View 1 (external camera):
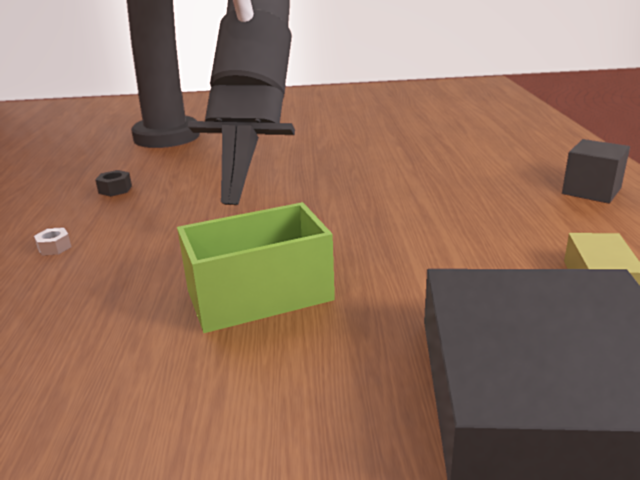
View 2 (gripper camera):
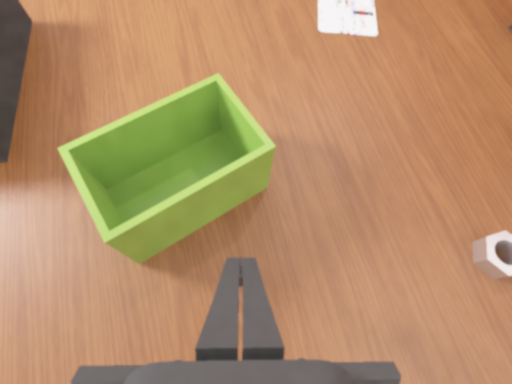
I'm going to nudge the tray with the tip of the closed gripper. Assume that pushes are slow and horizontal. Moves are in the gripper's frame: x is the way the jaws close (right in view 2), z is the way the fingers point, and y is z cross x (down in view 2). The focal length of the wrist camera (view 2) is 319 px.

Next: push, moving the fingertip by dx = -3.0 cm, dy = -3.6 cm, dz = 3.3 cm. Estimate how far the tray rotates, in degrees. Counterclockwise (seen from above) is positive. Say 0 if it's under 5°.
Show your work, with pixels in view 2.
The push goes from (241, 260) to (186, 172).
In view 2, it goes mostly up.
The center of mass is at (179, 173). Projected to the push's height, it's at (171, 154).
The push's line passes through the center of mass.
Pushing up, through the center of mass, slides it with almost no turn.
Answer: 0

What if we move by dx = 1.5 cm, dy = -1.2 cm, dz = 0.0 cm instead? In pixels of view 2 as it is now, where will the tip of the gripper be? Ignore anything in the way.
(272, 238)

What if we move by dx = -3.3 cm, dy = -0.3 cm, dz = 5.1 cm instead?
(190, 213)

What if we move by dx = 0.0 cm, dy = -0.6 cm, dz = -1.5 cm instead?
(241, 267)

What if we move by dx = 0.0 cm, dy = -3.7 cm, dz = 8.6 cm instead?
(242, 150)
